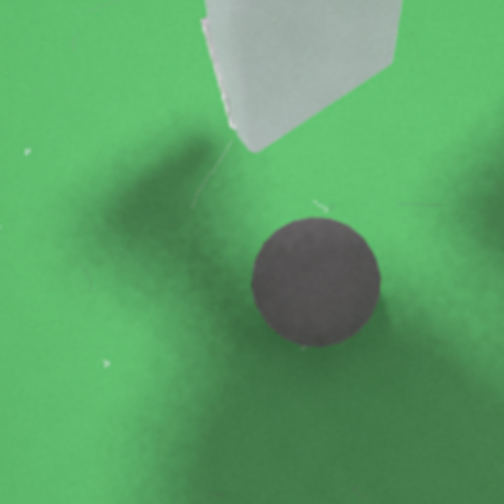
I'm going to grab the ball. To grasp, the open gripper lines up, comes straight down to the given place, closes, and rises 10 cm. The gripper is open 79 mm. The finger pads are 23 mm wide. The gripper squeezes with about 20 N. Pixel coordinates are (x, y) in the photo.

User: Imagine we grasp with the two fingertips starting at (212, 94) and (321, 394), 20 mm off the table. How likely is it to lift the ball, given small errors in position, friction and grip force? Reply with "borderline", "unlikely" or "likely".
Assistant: borderline
